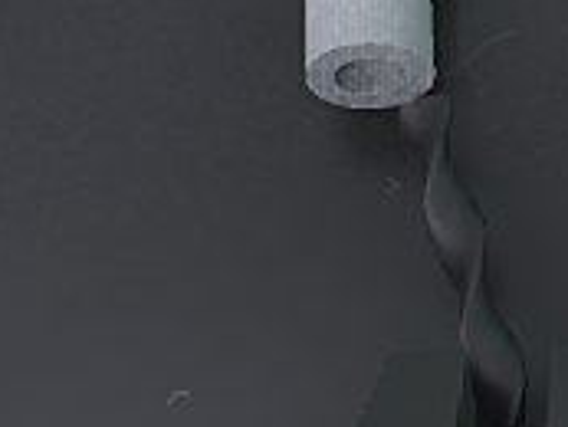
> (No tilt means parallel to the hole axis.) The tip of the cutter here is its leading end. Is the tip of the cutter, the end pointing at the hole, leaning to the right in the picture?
No

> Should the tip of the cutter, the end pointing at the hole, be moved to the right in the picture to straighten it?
Yes

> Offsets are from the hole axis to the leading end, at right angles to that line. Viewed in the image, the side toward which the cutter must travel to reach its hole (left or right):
Left

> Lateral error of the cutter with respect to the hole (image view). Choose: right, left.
Right

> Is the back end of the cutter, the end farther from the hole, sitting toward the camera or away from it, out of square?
Toward the camera

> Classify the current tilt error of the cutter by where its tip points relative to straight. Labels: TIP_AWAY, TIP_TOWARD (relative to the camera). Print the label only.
TIP_AWAY

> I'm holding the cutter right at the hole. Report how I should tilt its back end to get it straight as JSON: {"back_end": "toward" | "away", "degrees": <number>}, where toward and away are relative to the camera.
{"back_end": "away", "degrees": 2}
